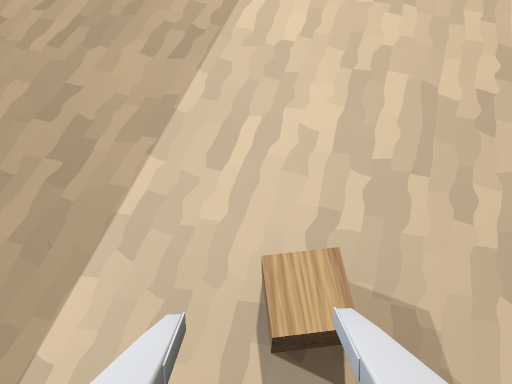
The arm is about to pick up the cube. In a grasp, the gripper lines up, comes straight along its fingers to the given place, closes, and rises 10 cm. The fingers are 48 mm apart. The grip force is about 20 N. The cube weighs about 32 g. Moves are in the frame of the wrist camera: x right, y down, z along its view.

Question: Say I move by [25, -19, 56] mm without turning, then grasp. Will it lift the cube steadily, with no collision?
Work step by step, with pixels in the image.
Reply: Open fingertips: [260, 241] and [363, 237]
Their height above the table: 44 mm
Way in: clear.
Between the pads: nothing. They close 7 mm to the side of it.
Answer: No
